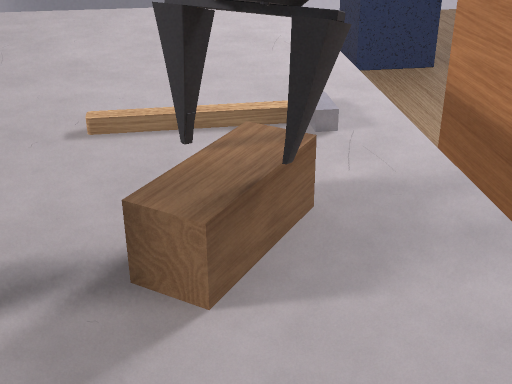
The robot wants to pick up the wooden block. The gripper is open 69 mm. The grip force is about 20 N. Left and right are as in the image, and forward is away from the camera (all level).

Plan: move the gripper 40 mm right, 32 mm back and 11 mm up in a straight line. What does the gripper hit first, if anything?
Nothing
